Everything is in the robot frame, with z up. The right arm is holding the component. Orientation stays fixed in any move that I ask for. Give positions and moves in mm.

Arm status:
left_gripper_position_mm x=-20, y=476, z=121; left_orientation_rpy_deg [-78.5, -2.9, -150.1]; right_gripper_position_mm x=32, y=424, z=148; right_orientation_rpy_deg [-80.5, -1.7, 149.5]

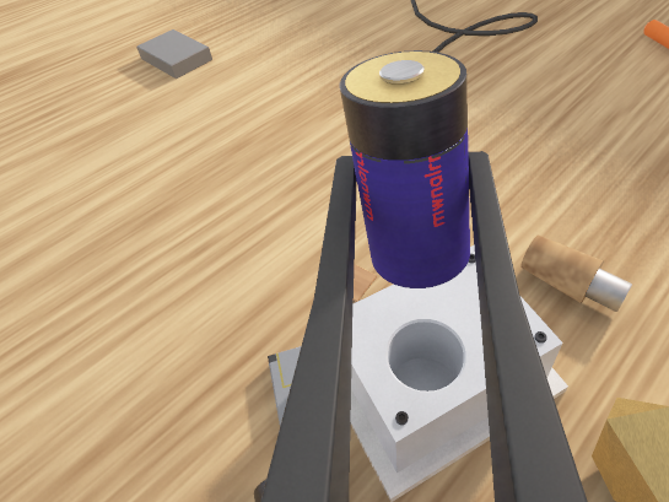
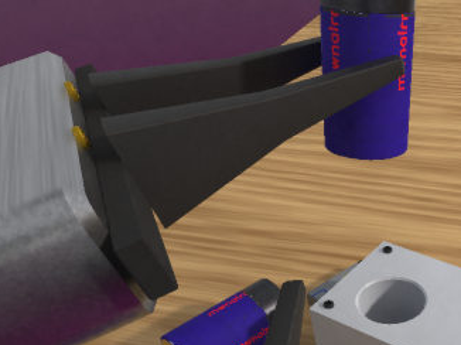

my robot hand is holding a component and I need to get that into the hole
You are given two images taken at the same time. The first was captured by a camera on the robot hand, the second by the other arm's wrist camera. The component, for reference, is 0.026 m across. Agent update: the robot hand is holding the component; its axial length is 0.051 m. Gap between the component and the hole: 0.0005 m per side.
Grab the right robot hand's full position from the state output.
x=32, y=424, z=148
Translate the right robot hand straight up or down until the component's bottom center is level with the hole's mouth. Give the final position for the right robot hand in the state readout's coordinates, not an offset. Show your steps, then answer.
Now at x=32, y=424, z=148
Move by x=0, y=0, z=-63
x: 32 + 0 = 32
y: 424 + 0 = 424
z: 148 - 63 = 85
Answer: x=32, y=424, z=85
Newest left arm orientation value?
[-78.5, -2.9, -150.1]
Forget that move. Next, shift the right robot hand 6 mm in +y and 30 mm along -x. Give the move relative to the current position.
x=-30, y=6, z=0
